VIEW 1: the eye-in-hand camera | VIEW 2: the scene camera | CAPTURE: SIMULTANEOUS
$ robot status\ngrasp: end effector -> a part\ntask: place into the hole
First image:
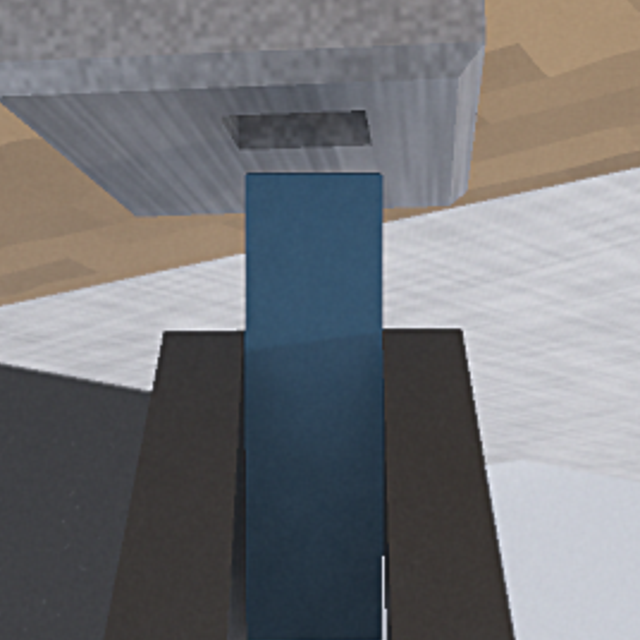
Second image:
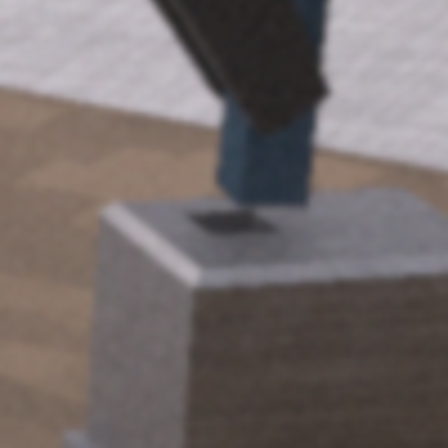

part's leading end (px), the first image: (315, 183)
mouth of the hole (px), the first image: (299, 131)
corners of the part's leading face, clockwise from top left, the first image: (244, 171), (382, 171), (379, 195), (254, 195)
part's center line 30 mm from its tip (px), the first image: (315, 588)
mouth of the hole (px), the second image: (230, 222)
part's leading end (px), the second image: (261, 197)
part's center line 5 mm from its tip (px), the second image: (265, 160)
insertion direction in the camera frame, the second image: [-0.07, 1.00, 0.07]
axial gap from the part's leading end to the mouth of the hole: 3 mm
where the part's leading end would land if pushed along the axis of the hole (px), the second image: (259, 218)
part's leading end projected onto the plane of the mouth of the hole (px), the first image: (314, 145)

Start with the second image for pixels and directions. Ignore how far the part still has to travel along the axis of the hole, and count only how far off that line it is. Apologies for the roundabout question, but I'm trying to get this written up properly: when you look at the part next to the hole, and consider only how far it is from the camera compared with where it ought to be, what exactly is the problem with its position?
It's too far from the camera

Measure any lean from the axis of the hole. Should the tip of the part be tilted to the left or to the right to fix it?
The tip should be tilted to the right.

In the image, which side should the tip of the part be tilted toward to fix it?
Right

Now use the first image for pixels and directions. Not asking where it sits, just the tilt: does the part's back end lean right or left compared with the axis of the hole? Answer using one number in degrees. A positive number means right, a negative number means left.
-1

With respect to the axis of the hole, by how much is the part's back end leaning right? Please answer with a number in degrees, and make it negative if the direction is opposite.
-1
